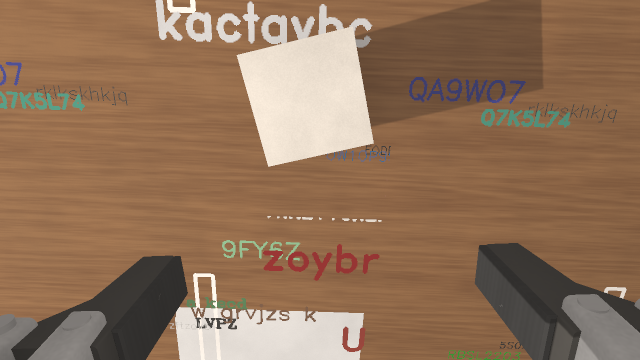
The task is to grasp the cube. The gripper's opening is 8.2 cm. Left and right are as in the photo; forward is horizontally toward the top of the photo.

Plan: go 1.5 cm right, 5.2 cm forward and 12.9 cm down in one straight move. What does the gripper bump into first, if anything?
The cube
